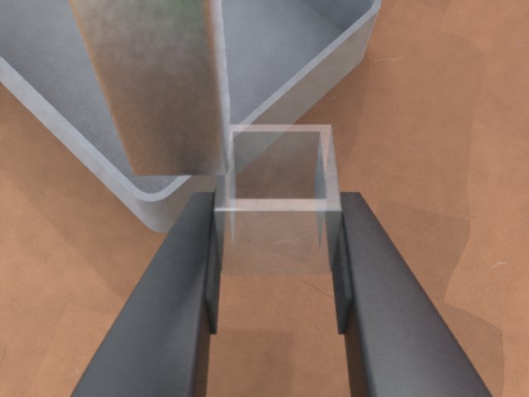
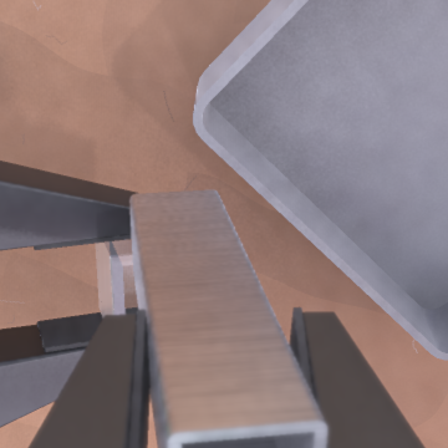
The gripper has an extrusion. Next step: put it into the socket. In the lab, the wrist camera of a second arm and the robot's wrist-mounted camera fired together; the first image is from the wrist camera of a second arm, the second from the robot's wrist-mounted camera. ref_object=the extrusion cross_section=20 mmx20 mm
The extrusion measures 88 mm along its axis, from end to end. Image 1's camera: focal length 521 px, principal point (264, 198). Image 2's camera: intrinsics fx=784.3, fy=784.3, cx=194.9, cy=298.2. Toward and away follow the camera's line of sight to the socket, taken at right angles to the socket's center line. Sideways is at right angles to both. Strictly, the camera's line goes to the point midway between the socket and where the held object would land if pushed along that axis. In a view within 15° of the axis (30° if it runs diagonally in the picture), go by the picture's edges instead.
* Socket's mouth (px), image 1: (277, 163)
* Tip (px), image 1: (183, 137)
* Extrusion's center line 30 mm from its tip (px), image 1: (159, 25)
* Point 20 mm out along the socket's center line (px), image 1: (279, 92)
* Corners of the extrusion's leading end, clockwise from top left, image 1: (142, 103), (230, 102), (228, 175), (131, 176)
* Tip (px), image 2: (175, 233)
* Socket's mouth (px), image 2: (166, 300)
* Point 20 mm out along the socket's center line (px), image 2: (186, 339)
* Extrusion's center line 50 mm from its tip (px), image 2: (205, 342)
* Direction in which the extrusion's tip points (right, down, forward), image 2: [-0.13, -0.45, 0.89]
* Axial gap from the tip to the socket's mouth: 0.7 cm
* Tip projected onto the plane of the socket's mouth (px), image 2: (168, 222)
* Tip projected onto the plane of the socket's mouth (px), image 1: (187, 161)
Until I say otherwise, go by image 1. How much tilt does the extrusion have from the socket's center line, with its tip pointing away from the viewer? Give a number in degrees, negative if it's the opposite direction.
+8
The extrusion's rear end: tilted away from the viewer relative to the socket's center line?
No
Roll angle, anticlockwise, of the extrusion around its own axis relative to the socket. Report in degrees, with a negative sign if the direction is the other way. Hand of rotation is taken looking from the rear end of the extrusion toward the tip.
+1
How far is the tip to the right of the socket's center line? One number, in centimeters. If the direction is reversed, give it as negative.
-2.0
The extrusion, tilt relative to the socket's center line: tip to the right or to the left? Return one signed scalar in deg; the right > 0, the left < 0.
+1
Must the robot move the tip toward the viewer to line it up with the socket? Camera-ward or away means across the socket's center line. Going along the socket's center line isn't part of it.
Yes
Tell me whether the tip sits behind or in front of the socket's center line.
Behind
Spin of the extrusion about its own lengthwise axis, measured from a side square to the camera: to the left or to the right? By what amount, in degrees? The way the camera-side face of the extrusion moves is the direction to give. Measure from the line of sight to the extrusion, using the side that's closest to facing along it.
Left, 13 deg
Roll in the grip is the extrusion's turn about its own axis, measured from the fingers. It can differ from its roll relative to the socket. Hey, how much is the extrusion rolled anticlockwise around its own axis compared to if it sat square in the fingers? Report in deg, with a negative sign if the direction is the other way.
0
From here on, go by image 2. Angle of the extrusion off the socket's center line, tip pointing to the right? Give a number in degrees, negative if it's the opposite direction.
+7
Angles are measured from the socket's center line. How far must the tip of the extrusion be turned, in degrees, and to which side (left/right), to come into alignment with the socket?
7 degrees, left
